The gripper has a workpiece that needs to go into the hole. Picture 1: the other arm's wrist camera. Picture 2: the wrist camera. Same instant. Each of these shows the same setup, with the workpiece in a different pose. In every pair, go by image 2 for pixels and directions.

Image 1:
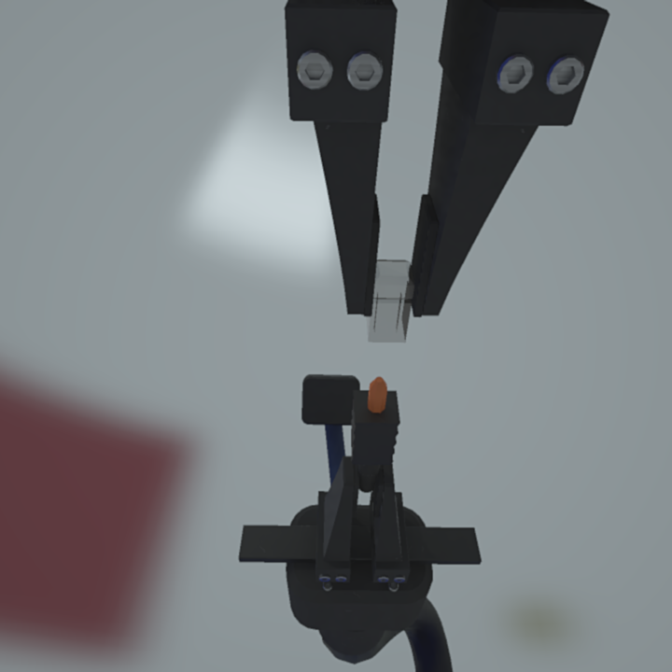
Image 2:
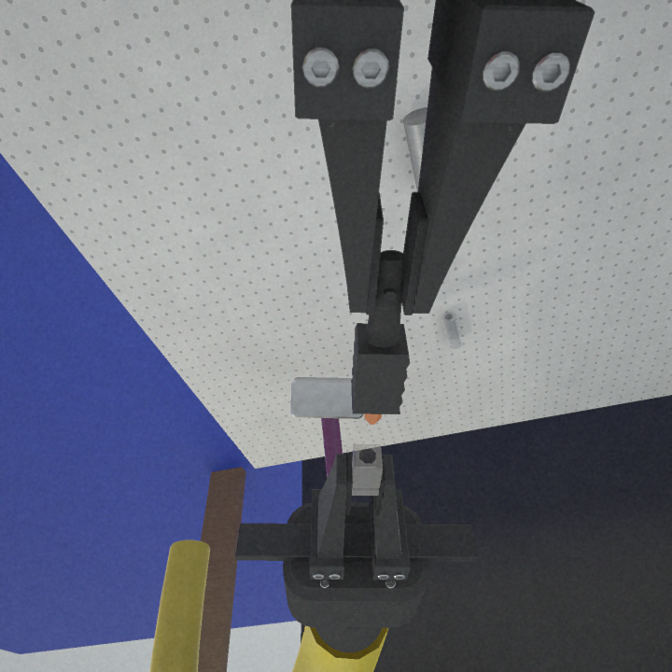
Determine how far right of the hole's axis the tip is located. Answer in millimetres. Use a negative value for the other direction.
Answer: 0.0

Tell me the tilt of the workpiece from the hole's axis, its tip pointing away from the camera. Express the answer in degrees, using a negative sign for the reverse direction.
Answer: 0

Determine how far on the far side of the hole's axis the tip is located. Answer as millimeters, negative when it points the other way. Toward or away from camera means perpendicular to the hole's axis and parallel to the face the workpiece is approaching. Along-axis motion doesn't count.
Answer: 0.0

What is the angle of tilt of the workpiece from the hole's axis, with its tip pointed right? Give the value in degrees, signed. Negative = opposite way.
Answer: 0
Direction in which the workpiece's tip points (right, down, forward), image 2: [-0.02, 0.73, 0.69]

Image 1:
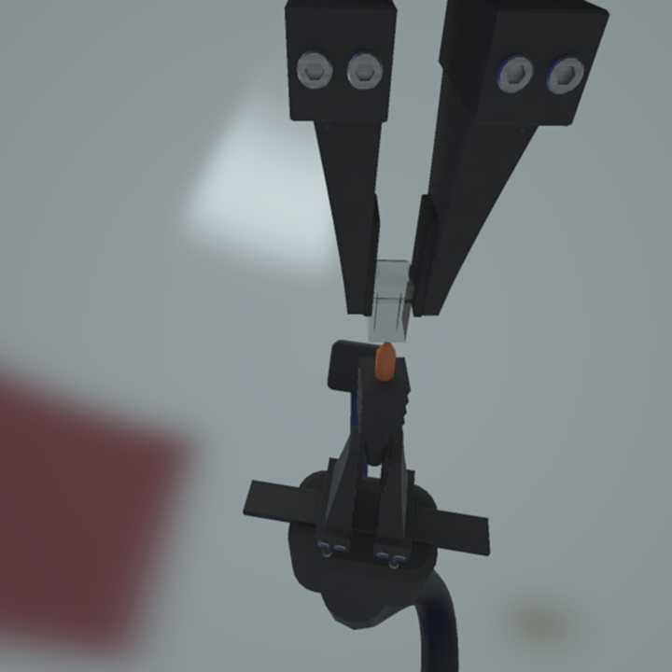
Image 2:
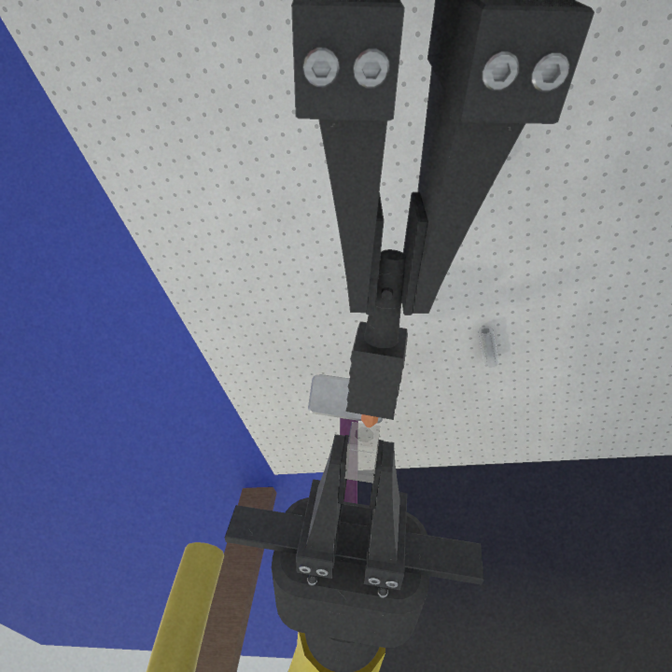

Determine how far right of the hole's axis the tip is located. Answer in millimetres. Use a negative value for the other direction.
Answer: 1.3

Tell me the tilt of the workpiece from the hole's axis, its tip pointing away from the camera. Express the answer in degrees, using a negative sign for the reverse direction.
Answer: 2

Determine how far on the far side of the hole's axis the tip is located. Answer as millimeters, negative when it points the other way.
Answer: 0.0

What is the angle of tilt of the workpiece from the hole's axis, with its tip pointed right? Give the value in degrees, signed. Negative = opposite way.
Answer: -1
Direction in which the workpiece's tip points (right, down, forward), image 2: [-0.04, 0.74, 0.67]

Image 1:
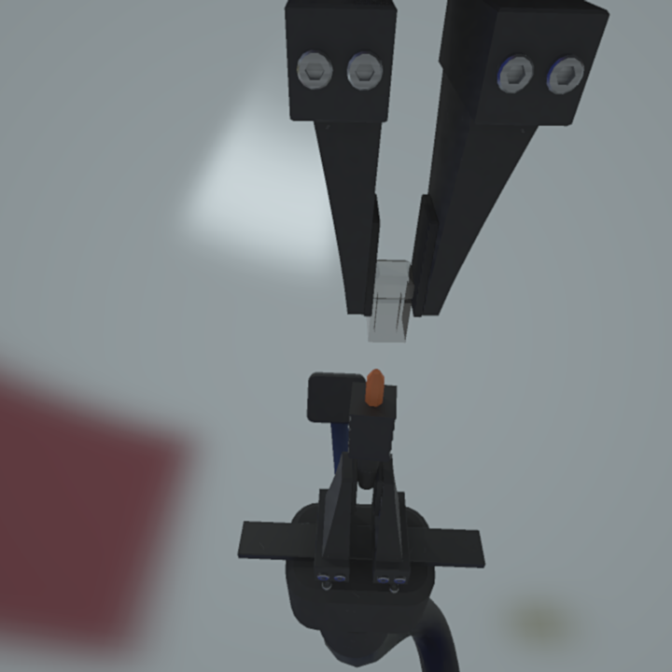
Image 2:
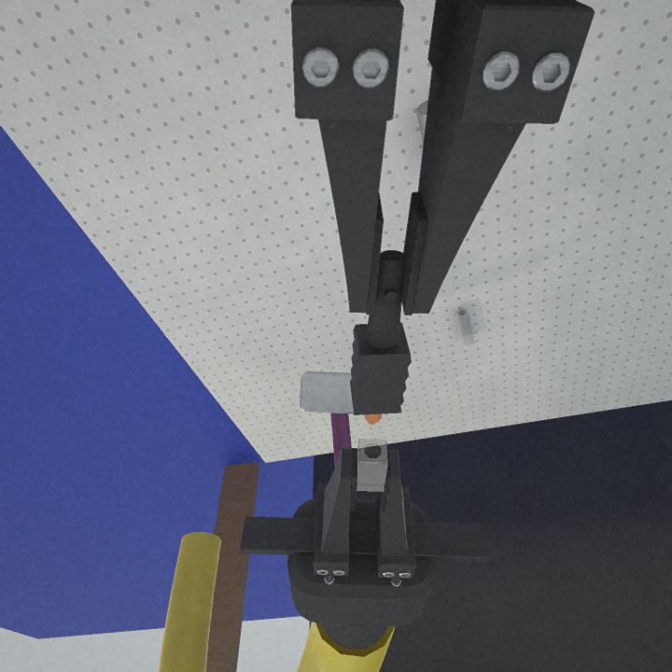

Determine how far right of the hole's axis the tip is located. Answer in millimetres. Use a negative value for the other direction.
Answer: -1.5

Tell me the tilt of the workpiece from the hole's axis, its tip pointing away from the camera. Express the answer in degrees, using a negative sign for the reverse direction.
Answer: 0

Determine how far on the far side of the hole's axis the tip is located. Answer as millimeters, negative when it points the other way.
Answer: 0.7

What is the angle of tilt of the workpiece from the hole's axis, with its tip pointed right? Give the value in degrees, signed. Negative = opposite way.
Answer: -1
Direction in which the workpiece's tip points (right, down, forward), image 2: [-0.02, 0.73, 0.69]
